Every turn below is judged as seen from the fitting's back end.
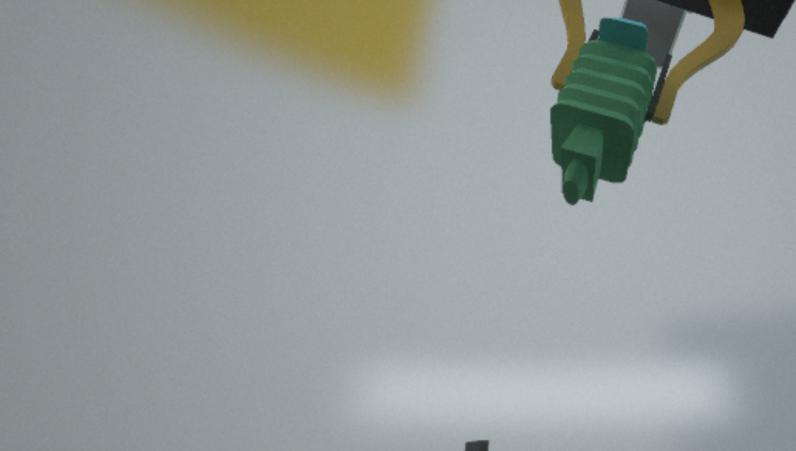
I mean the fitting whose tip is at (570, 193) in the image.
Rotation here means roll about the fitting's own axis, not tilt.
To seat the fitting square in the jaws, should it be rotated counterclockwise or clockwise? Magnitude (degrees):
Counterclockwise, 6 degrees

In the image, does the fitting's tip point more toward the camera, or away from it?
Toward

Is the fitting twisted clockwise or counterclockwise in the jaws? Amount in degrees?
Clockwise, 6 degrees
